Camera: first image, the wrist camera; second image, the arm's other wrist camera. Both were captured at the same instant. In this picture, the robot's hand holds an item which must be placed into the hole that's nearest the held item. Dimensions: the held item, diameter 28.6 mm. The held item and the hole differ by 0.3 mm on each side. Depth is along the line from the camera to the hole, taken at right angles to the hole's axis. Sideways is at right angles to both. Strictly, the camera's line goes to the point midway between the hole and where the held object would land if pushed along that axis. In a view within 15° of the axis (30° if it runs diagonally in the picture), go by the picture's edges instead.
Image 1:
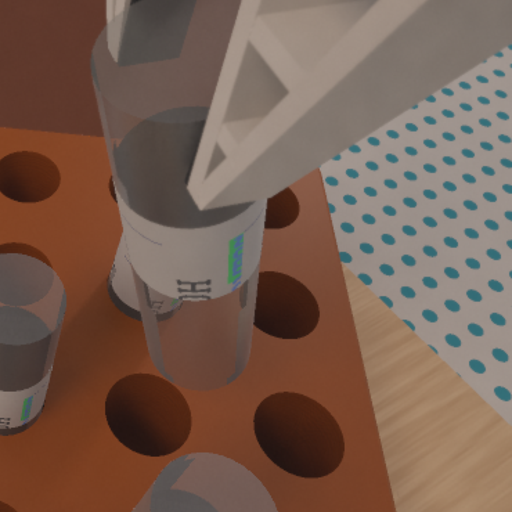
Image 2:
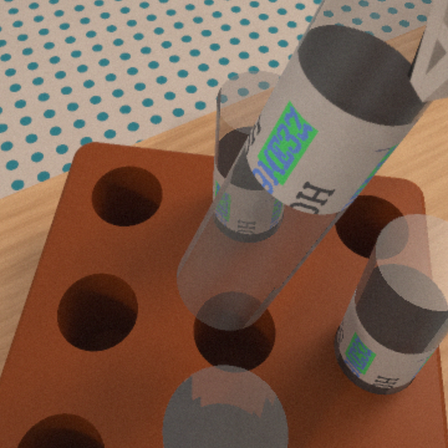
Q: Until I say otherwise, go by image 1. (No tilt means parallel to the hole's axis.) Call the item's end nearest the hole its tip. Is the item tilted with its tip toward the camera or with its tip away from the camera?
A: It's tilted 13° with its tip away from the camera.
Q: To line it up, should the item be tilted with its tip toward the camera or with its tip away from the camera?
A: Tilt it 13° with its tip toward the camera.
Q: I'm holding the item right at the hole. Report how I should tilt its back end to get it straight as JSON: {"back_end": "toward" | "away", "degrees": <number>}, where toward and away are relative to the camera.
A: {"back_end": "away", "degrees": 13}
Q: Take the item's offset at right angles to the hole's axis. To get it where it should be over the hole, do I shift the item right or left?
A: left
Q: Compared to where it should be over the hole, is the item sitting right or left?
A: right
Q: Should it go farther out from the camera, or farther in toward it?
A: Farther in toward the camera, 7 mm.
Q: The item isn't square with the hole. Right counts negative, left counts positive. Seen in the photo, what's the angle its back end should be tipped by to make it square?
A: -11°
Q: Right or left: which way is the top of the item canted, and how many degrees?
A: Left, 11 degrees
